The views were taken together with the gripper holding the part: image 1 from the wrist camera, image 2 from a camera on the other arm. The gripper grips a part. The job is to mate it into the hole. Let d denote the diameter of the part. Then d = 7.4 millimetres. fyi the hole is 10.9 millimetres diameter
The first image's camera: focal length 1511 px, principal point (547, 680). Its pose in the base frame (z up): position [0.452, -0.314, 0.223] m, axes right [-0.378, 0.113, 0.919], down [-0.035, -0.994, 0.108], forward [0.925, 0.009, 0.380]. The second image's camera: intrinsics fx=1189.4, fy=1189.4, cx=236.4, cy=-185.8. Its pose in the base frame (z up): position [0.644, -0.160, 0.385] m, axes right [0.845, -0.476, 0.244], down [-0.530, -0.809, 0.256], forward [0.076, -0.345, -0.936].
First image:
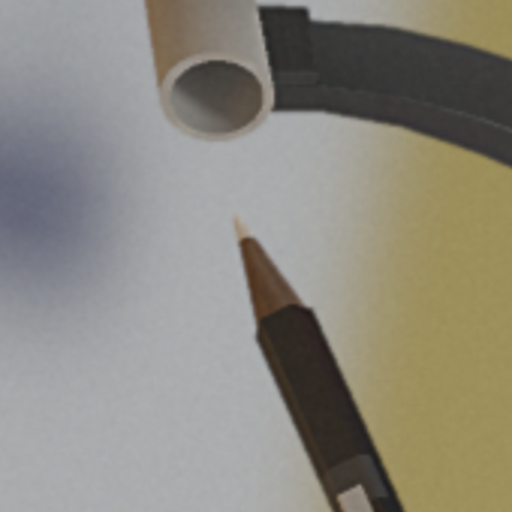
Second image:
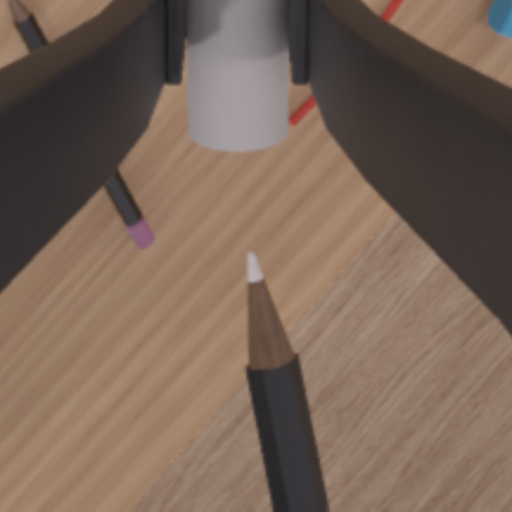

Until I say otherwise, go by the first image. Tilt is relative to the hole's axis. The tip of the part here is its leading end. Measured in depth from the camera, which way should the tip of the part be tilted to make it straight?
Away from the camera
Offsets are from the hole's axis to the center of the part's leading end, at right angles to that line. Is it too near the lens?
No
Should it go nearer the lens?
Yes
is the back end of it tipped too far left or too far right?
right
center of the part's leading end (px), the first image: (235, 215)
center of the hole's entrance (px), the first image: (217, 98)
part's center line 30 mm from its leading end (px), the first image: (337, 443)
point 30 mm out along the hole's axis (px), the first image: (252, 293)
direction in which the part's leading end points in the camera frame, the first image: [-0.41, -0.89, 0.18]
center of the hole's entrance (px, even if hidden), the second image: (238, 130)
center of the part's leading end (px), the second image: (250, 252)
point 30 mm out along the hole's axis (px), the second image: (240, 341)
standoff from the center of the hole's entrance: 17.1 mm
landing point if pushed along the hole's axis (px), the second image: (249, 130)
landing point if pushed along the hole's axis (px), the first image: (216, 107)
